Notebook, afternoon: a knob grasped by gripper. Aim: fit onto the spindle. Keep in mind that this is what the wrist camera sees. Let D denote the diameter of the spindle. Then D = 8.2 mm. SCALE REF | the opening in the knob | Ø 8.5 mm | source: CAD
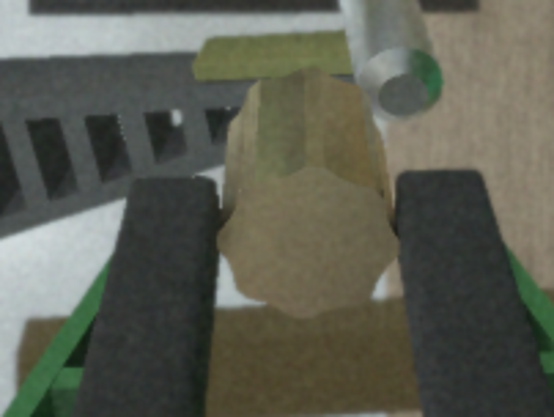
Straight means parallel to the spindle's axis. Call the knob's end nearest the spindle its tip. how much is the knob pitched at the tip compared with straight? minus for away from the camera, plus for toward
-3.7°

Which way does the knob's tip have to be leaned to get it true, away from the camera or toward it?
Toward

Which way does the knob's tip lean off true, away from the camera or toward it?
Away

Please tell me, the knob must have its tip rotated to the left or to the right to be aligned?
To the left.

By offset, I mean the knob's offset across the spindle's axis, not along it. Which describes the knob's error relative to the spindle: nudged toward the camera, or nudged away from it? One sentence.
It's nudged away from the camera.

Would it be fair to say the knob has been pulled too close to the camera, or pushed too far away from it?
pushed

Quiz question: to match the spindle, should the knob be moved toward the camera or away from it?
Toward it

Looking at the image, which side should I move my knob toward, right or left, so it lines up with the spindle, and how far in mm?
Right, 10 mm

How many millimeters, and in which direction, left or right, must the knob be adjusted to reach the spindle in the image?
10 mm, right
